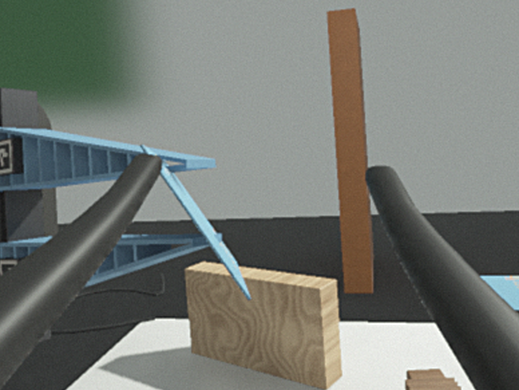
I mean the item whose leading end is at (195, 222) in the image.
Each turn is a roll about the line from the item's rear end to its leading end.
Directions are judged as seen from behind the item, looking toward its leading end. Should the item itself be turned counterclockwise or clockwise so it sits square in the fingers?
counterclockwise
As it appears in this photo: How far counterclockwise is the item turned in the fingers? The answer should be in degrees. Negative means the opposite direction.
31
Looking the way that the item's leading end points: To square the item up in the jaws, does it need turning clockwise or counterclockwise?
counterclockwise
